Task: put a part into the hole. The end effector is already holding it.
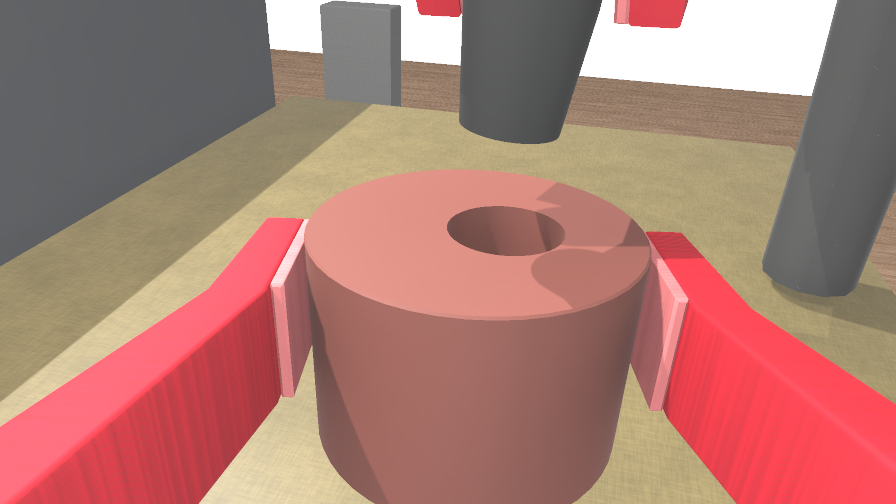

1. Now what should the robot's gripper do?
Tilt the part's tail end 5° left, pivoting on its tip. Shift the part 0.9 mm right and 1.6 mm farther from the camera. Then slide it straight in.
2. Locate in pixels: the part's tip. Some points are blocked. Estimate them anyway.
(509, 126)
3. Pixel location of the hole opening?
(505, 229)
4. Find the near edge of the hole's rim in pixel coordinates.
(503, 255)
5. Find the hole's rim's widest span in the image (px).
118
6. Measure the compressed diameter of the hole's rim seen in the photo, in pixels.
49
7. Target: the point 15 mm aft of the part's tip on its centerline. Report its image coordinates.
(524, 35)
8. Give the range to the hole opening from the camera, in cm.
12.0 cm
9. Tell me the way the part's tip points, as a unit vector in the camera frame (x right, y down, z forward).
[-0.11, 0.87, 0.48]
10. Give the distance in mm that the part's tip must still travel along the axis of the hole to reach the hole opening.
20.1 mm
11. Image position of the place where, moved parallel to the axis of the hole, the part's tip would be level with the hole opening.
(500, 232)
